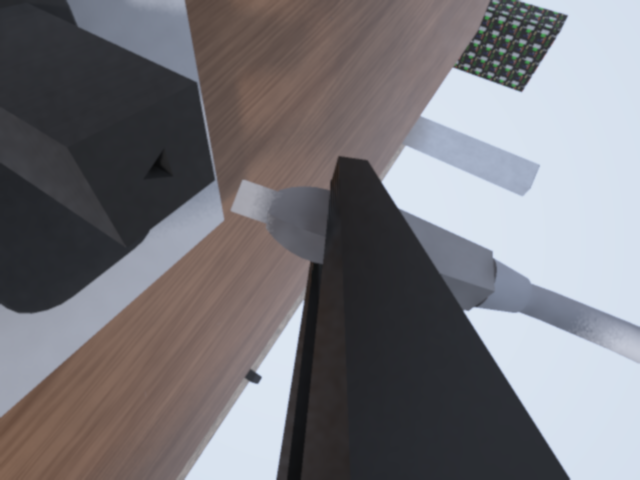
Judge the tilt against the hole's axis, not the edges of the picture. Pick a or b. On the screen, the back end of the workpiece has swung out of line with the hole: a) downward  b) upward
b

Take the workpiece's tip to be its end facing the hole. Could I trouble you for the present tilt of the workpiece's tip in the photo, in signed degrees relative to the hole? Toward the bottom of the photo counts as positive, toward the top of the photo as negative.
+10°

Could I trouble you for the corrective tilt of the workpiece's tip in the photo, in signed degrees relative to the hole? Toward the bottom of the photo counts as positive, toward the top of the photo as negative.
-10°

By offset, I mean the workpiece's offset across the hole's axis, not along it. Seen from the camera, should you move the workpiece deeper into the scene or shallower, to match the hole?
Shallower

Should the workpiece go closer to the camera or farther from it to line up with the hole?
Closer

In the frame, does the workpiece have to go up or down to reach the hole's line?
It has to go down in the frame.

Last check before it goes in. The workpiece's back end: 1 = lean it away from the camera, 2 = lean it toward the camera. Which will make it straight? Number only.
2
